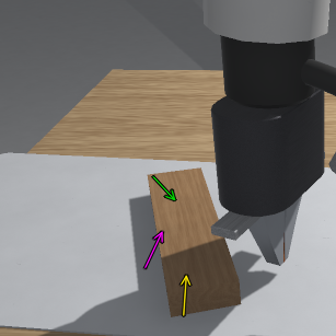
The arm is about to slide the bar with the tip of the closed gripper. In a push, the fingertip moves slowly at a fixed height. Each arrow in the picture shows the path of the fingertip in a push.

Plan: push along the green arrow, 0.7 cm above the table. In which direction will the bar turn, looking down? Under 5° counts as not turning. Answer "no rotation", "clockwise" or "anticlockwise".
no rotation
